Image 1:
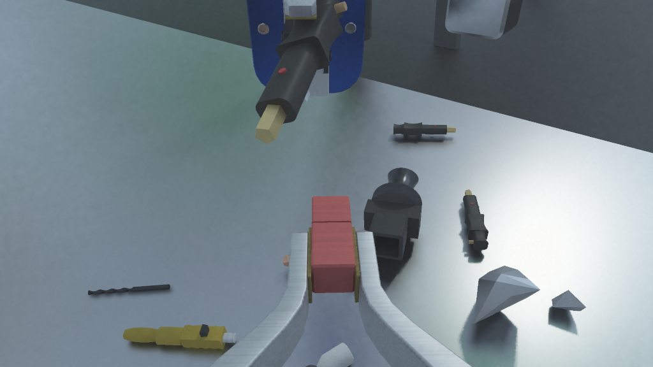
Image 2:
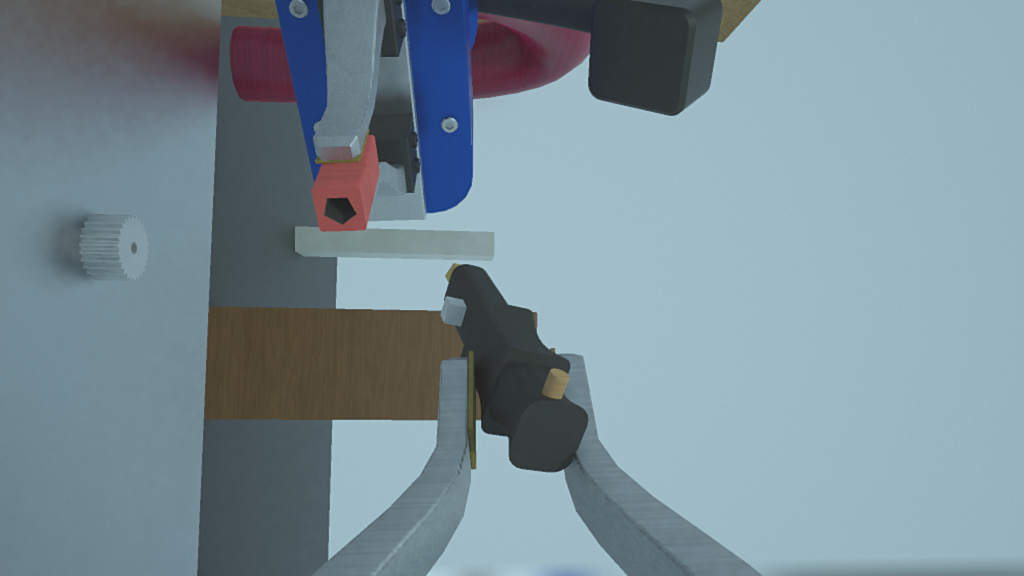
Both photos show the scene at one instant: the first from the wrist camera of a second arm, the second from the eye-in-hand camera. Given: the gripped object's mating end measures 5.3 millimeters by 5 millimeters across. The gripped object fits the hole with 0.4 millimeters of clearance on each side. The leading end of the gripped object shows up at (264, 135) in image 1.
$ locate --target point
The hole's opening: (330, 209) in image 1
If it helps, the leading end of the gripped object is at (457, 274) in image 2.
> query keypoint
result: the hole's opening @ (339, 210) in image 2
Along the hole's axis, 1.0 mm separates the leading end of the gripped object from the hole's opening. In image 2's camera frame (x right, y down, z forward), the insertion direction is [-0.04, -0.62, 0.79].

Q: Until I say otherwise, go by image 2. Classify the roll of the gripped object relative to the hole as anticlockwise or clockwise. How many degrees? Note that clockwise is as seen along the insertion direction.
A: clockwise, 22°
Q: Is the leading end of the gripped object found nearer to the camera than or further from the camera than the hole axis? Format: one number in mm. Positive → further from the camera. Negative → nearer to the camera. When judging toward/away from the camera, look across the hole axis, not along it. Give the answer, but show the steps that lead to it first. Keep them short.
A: Image 2: tip at (457, 274), hole at (339, 210)
Image 1: tip at (264, 135), hole at (330, 209)
Let g be the gap along the axis, d the offset away from image 2's camera, and s the offset to the right in image 2
s ≈ 25.0 mm
In image 2 it looks 5.1 mm out along the axis: 0.54 g + 0.83 d - 0.15 s = 5.1
In image 1 it looks 17.9 mm out along the axis: 0.64 g - 0.16 d + 0.75 s = 17.9
Solving: g = 1.2 mm, d = 9.9 mm
=> 9.9
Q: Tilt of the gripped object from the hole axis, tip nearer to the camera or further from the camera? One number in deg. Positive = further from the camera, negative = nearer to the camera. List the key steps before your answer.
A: Tip at (457, 274)
50 mm back along its center line: (524, 393)
If it were straight, that would be at (451, 470)
The difference has a component of 70.9 px nearer to the camera
At about 4.72 px/mm, that's 70.9 / 4.72 = 15.0 mm
Its tail end leans asin(15.0 / 50) = 17° that way, so its tip points further from the camera
=> 17
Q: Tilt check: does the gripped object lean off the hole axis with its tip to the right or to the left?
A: left
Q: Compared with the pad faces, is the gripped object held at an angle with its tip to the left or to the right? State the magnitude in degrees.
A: left, 13°
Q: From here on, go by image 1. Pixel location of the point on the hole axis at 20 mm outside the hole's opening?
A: (328, 166)
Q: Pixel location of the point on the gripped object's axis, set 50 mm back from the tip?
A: (317, 25)
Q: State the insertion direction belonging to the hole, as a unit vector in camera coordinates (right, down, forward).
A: [0.02, 0.61, -0.79]
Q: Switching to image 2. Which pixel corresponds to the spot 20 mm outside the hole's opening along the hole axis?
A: (321, 270)
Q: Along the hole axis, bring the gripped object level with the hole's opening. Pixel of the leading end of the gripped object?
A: (457, 271)
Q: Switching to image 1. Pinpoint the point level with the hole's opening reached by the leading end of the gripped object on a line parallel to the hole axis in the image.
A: (263, 138)
